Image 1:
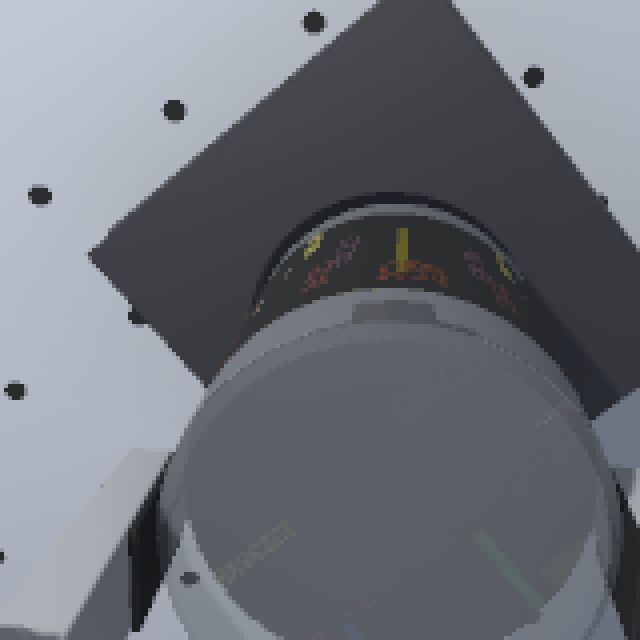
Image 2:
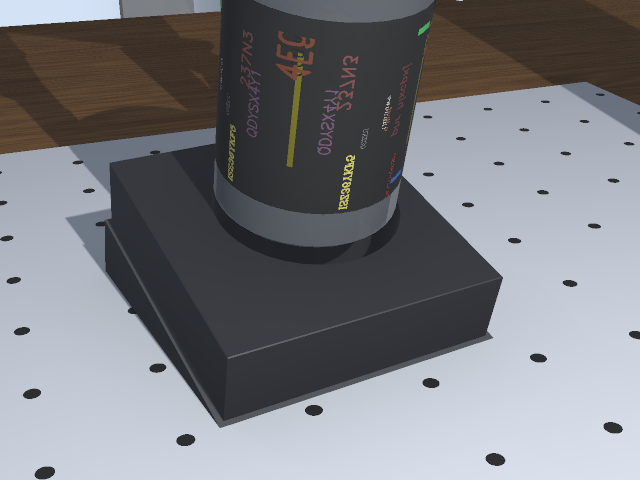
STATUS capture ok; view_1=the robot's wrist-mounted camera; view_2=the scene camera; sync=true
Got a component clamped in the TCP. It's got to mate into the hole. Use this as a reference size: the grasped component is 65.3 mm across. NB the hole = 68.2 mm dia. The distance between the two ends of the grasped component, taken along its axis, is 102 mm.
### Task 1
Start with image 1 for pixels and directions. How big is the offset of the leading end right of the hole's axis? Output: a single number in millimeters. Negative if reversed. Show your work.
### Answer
Leading end at [396, 340], hole at [391, 334]
Gap along the axis ≈ 4.1 mm
Pushed straight in, it lands at [396, 335]
Its miss has a component of 4.7 px right
Scale that way ≈ 4.19 px/mm
Offset = 4.7 / 4.19 = 1.1 mm
So: 1.1

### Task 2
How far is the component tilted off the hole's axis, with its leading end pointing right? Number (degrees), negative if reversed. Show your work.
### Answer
Leading end at [396, 340]
50 mm back along its center line: [393, 417]
If it were straight, that would be at [392, 417]
The difference has a component of 0.6 px right
At about 5.33 px/mm, that's 0.6 / 5.33 = 0.1 mm
Its tail end leans asin(0.1 / 50) = 0° that way
So: 0

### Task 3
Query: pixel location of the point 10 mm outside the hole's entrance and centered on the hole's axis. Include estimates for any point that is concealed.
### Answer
[390, 346]

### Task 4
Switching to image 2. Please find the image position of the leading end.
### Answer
[305, 193]

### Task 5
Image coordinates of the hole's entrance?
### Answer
[306, 203]

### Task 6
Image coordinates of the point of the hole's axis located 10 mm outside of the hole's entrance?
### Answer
[309, 181]

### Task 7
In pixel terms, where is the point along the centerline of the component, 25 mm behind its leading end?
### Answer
[312, 133]

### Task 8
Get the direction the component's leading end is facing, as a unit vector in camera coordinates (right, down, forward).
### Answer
[-0.11, 0.78, 0.61]

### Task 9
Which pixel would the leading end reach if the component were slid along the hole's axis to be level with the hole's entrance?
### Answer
[303, 202]
